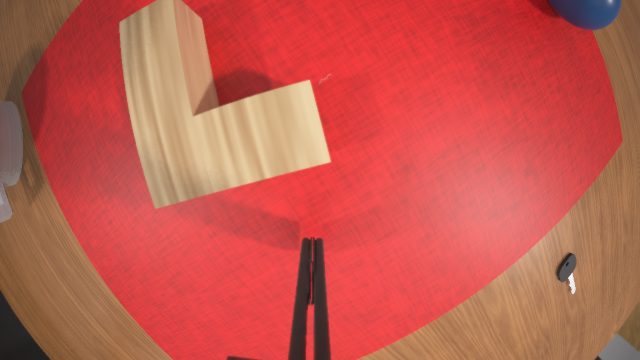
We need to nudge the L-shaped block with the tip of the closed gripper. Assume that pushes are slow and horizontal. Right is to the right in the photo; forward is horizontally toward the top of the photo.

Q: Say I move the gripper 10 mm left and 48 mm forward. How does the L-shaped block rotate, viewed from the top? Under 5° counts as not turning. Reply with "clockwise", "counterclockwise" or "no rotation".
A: counterclockwise
